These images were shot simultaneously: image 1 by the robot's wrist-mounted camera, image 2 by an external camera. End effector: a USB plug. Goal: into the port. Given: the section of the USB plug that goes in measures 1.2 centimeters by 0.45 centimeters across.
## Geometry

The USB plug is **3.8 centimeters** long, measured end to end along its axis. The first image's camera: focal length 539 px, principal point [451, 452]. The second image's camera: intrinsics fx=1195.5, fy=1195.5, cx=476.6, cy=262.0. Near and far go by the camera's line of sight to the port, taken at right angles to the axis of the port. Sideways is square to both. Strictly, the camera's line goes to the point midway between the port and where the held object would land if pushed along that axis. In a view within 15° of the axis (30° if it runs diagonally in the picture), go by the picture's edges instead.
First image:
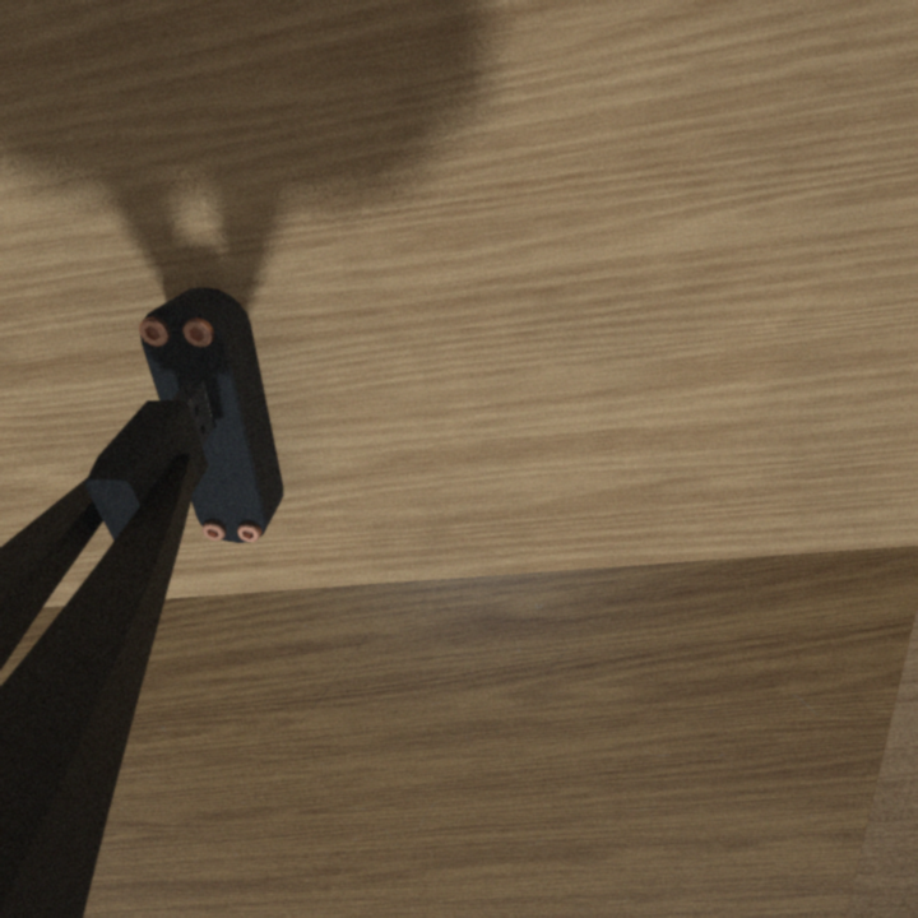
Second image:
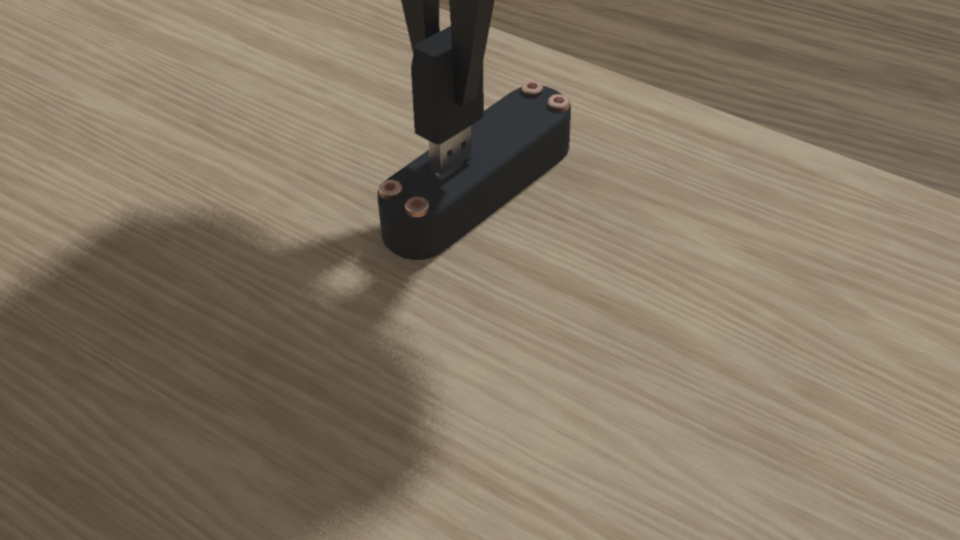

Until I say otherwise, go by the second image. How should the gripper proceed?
Tilt the USB plug's rear end 5° towards the camera, pivoting on its tip. Then guide it straight in.
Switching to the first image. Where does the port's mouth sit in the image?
[200, 405]
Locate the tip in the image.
[199, 406]
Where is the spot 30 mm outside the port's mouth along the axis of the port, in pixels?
[130, 476]
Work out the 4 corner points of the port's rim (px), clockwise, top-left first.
[183, 381], [204, 381], [216, 428], [197, 427]
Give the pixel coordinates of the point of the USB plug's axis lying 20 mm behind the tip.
[163, 456]
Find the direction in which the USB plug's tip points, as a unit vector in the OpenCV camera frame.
[0.00, -0.59, 0.81]
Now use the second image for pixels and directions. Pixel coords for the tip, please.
[450, 162]
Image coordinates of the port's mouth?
[451, 164]
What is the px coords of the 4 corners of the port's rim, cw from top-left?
[428, 172], [460, 149], [473, 157], [441, 180]
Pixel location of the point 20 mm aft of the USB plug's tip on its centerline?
[448, 99]
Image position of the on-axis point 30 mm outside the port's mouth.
[446, 74]
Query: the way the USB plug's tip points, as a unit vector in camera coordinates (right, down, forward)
[0.02, 0.76, 0.65]
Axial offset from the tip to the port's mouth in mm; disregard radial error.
0.7 mm
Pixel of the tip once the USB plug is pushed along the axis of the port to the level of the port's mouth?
[451, 164]
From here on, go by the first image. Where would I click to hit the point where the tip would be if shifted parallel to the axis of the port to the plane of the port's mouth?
[200, 405]
